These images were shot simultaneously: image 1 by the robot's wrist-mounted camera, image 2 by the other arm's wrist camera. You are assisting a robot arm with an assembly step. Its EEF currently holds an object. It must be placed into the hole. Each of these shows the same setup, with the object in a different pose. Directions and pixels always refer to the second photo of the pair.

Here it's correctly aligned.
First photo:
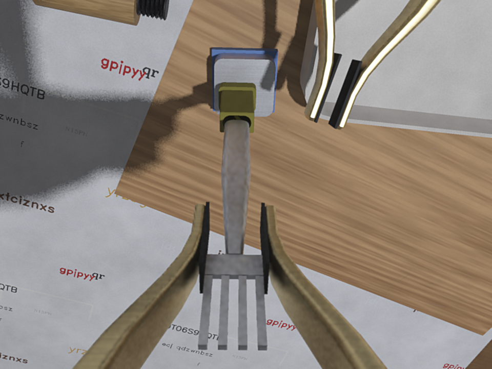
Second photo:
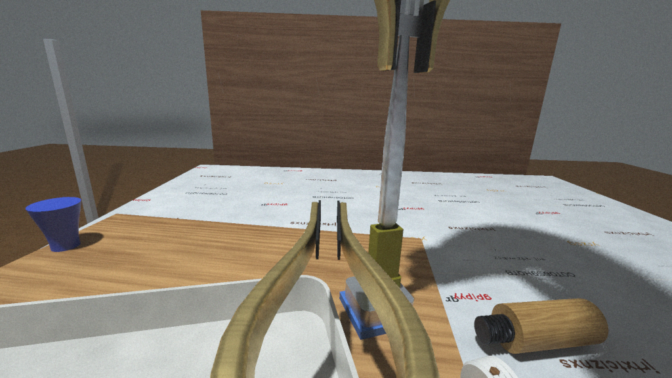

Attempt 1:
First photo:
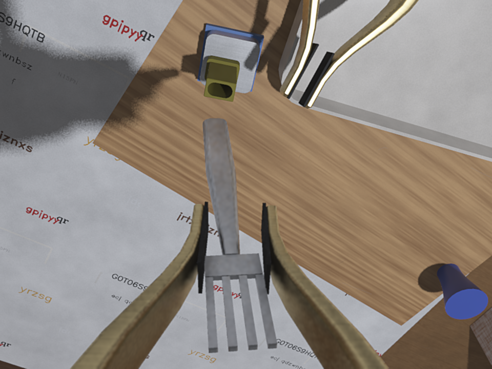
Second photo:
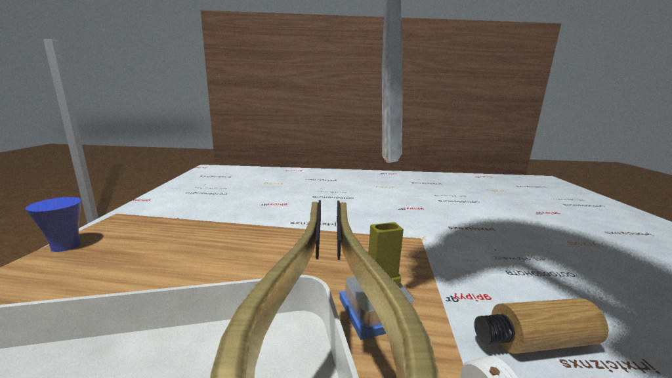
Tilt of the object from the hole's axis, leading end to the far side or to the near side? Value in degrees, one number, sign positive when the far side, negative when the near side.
+3
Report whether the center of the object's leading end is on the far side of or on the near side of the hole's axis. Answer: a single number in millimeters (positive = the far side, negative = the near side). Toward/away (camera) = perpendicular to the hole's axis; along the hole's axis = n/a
+3
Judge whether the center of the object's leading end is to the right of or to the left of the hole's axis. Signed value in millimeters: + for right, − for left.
0
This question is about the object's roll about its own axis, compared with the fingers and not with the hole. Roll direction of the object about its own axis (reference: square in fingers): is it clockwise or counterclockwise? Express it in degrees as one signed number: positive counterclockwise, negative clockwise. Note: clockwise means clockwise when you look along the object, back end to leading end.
0
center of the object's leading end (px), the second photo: (392, 161)

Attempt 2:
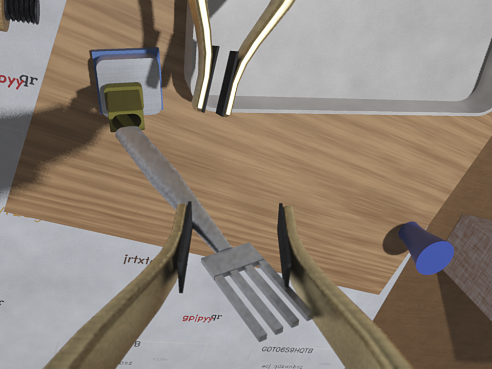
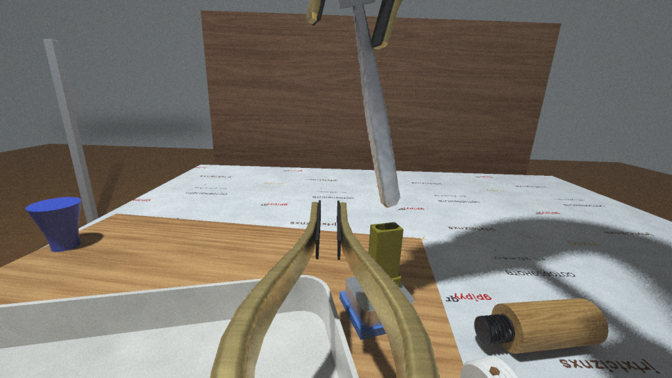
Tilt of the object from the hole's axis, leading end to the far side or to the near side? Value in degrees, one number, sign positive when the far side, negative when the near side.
+7
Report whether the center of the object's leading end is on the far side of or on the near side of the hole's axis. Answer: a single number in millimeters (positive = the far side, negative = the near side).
-1
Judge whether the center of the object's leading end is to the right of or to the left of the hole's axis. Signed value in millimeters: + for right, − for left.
+2
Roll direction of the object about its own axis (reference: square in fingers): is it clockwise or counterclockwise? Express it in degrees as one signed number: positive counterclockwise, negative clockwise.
0
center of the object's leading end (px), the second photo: (391, 205)

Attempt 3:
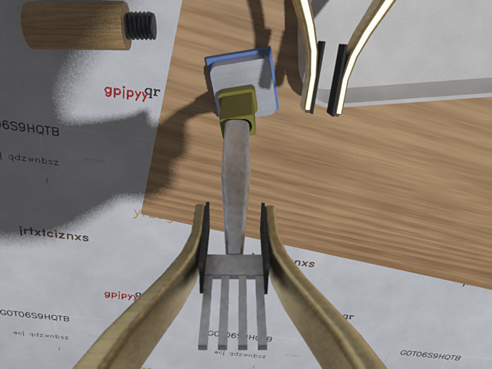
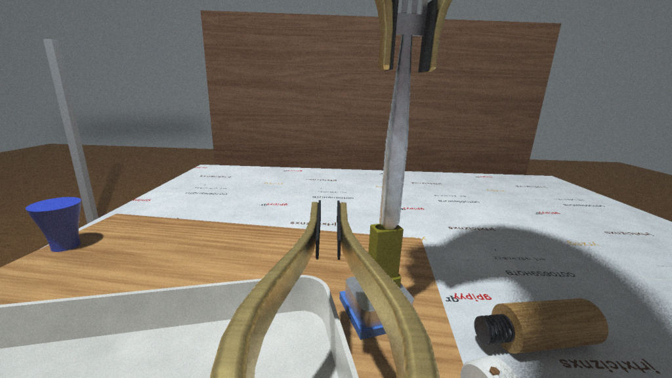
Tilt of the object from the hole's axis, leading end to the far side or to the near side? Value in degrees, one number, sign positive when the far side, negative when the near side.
0
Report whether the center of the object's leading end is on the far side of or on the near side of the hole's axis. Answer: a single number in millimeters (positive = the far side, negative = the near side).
-2
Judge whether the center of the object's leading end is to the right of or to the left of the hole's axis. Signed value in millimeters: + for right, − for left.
+1
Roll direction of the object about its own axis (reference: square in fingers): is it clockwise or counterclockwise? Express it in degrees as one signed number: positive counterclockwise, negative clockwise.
+1
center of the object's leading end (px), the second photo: (388, 228)

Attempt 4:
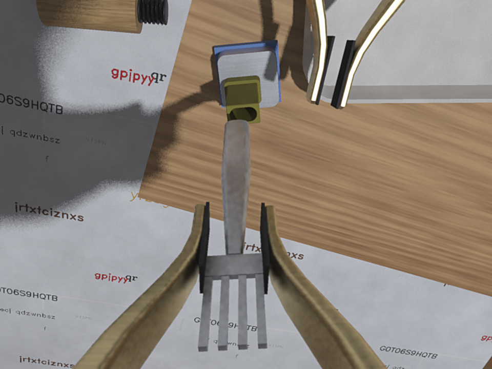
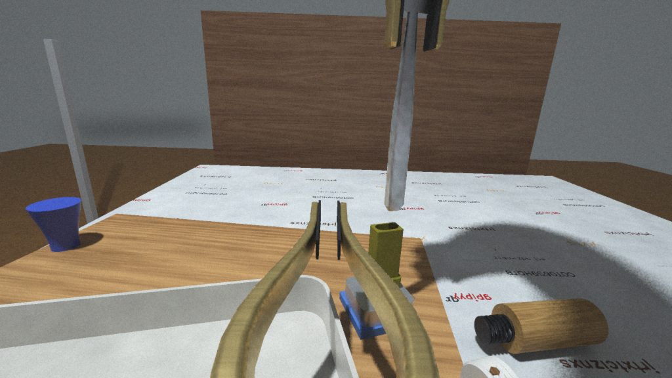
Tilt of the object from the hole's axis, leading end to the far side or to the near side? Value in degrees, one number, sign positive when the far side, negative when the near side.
0
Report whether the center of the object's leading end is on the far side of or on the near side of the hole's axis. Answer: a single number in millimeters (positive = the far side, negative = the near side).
+2
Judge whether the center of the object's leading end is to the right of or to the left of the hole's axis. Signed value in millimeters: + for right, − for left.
+3
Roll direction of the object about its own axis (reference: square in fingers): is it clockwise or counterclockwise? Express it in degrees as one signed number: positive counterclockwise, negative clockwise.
+5
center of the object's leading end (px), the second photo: (393, 209)
